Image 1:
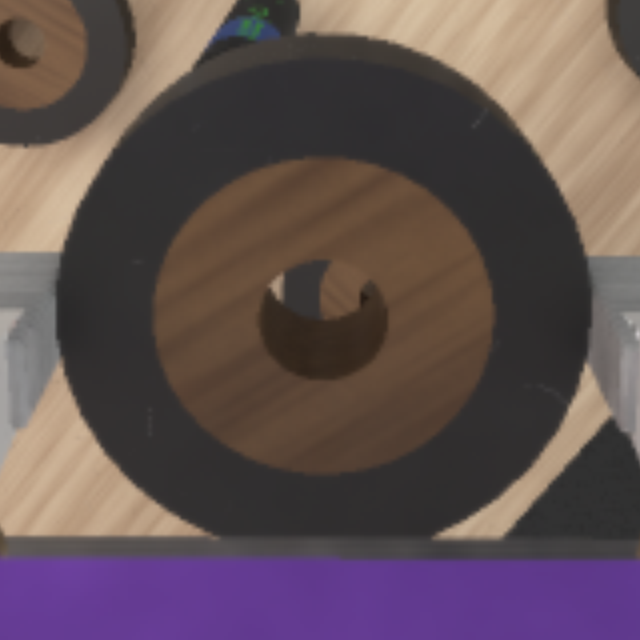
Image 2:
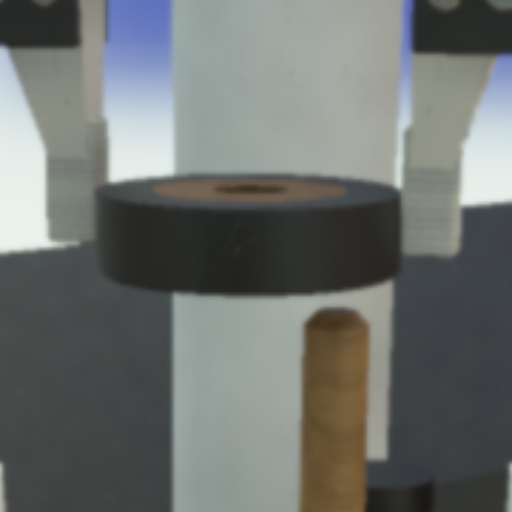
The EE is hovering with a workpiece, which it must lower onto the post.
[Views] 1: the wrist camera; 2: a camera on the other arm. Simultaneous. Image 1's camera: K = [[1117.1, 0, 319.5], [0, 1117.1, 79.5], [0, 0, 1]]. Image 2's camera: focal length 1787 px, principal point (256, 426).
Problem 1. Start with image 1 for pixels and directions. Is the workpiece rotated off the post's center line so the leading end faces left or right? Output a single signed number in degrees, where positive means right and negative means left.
-1

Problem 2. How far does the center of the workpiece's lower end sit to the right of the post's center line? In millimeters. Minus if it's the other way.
15

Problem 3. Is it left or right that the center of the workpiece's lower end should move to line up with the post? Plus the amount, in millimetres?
left, 15 mm

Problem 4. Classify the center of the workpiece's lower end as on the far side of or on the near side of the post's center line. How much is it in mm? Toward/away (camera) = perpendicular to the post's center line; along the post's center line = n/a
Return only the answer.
far side, 1 mm

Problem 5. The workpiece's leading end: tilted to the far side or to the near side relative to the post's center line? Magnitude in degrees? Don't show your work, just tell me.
near side, 1 deg
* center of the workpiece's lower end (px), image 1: (323, 265)
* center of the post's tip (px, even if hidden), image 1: (181, 209)
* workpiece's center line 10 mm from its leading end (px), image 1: (323, 310)
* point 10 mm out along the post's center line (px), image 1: (166, 244)
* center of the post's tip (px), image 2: (337, 311)
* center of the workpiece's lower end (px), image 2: (249, 271)
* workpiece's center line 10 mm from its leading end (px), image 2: (249, 204)
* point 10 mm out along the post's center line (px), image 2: (338, 243)
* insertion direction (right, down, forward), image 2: [-0.01, 0.96, 0.27]
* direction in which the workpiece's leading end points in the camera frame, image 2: [-0.01, 0.97, 0.25]
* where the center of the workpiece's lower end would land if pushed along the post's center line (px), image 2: (248, 300)
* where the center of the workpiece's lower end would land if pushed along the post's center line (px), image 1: (324, 249)
